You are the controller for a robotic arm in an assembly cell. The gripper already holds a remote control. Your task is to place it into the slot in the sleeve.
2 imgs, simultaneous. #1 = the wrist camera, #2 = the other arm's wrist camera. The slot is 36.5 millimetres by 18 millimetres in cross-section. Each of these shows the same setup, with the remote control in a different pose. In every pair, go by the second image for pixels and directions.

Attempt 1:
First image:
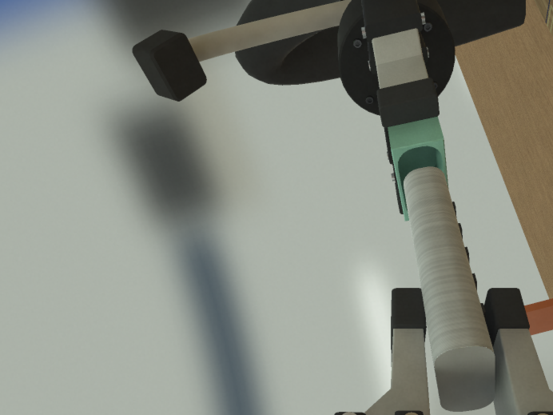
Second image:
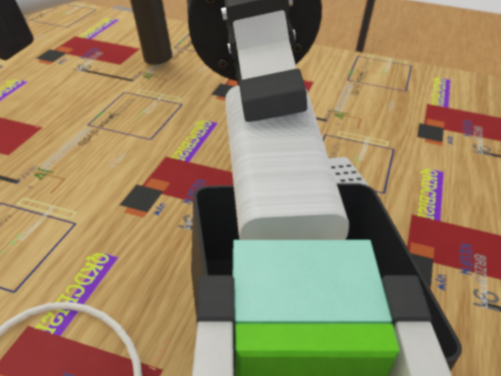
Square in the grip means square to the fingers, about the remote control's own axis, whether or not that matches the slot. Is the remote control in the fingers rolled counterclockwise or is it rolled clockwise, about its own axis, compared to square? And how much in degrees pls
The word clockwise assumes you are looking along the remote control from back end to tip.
counterclockwise, 9.6°
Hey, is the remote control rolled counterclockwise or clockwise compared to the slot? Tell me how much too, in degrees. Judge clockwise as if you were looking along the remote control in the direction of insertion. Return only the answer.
clockwise, 0.9°
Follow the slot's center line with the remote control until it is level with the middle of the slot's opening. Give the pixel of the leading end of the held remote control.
(297, 263)
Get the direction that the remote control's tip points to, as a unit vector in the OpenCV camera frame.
[0.04, 0.74, -0.68]

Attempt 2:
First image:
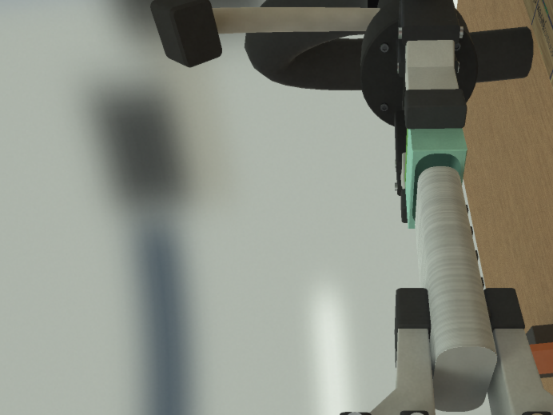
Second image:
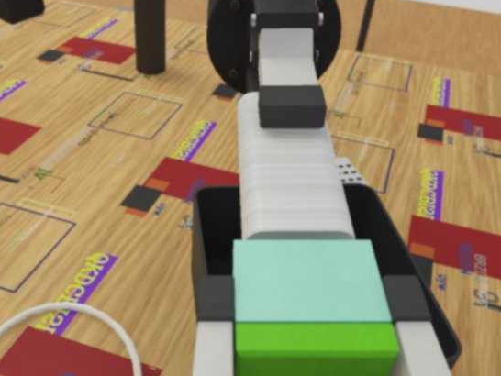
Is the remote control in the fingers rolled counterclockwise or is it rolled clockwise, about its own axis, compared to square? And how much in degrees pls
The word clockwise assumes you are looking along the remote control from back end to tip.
0.0°
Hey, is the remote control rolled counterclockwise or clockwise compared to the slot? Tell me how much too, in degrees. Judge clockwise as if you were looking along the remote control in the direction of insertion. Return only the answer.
0.0°
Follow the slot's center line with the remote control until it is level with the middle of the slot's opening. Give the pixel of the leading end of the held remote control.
(300, 263)
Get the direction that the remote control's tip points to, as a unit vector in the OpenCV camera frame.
[-0.01, 0.74, -0.67]

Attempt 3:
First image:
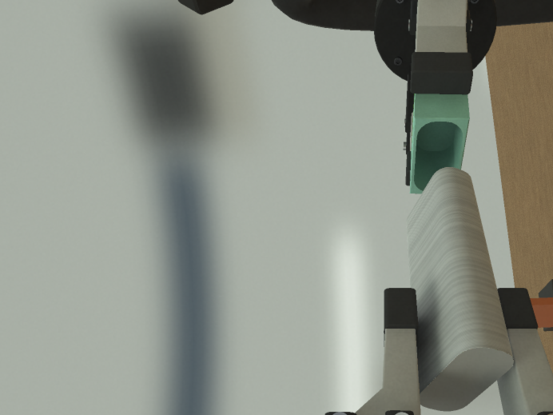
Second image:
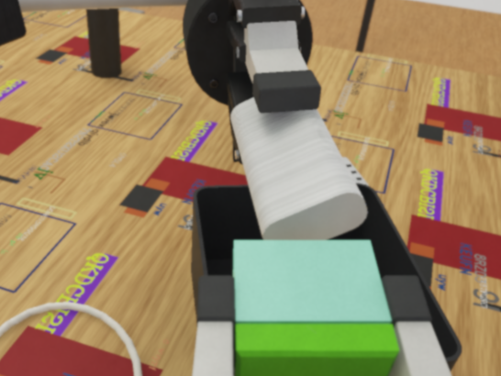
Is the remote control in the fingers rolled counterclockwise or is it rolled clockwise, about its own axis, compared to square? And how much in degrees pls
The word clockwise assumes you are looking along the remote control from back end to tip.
clockwise, 23.8°
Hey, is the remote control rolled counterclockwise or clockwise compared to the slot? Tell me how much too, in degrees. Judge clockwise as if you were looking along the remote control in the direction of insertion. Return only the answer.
clockwise, 23.8°
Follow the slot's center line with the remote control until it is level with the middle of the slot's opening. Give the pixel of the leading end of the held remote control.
(321, 265)
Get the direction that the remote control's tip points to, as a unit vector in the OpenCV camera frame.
[0.10, 0.69, -0.72]

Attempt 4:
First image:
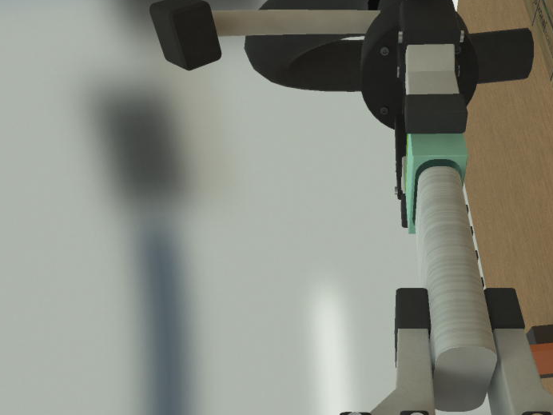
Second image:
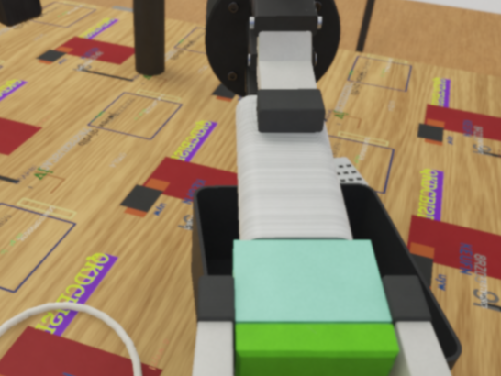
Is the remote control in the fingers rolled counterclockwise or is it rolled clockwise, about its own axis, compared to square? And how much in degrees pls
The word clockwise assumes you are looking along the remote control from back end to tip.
0.0°
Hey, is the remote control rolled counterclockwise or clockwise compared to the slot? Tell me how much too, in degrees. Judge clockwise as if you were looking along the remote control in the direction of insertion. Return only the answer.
0.0°
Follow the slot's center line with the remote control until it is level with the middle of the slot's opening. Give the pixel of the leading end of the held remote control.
(297, 263)
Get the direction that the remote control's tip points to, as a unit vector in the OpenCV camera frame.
[-0.01, 0.74, -0.67]

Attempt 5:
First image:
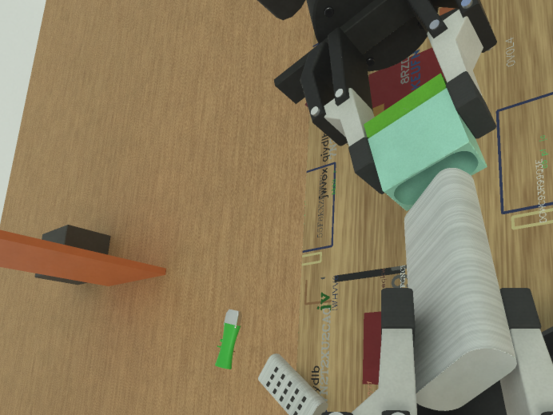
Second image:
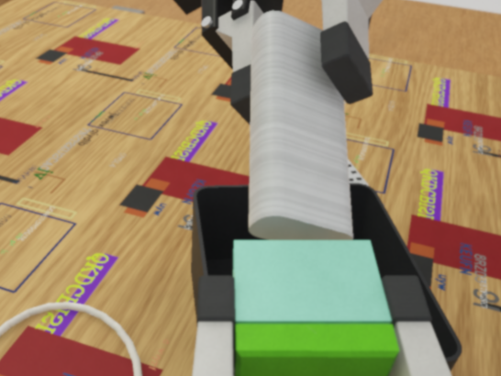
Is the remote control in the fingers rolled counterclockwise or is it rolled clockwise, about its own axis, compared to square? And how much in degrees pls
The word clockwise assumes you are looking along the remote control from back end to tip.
clockwise, 29.4°
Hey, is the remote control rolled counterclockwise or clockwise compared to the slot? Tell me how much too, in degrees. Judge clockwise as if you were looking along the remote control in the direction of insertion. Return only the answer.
counterclockwise, 27.0°
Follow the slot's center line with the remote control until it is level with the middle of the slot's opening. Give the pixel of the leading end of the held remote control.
(305, 261)
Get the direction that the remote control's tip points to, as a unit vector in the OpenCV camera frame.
[-0.04, 0.93, -0.38]

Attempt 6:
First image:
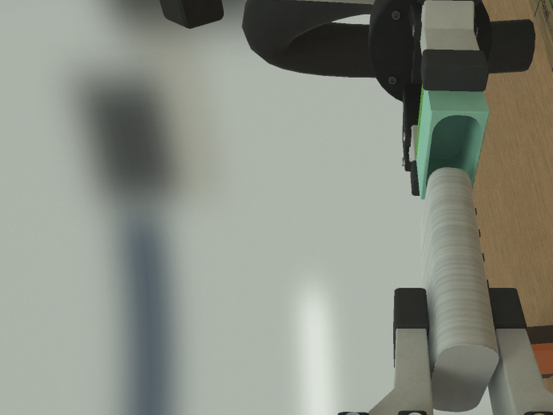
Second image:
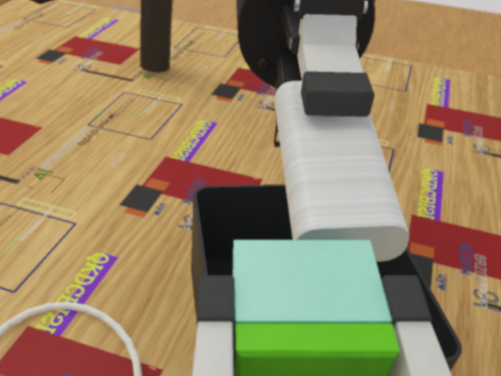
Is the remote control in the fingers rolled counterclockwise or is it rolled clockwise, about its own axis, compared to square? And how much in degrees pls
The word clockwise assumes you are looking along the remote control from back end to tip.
clockwise, 4.6°
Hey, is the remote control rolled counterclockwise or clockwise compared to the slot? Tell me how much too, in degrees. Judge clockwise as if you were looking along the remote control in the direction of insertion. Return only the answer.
clockwise, 2.4°
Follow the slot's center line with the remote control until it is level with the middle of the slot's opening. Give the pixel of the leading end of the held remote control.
(354, 260)
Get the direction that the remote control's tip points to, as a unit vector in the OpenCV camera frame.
[0.00, 0.77, -0.64]
